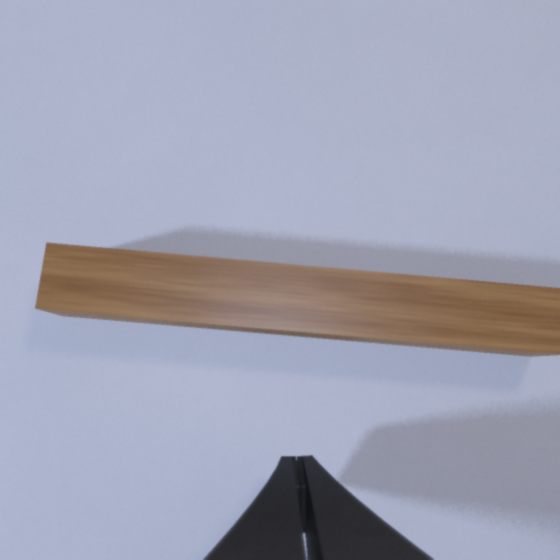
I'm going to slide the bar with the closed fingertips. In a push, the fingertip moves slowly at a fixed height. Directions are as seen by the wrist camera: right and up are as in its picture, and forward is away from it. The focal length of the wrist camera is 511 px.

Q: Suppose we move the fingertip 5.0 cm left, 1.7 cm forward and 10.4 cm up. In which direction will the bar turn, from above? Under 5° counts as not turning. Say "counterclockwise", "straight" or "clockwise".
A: clockwise

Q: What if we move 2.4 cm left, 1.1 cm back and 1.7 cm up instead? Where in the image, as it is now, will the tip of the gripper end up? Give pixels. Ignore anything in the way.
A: (218, 436)
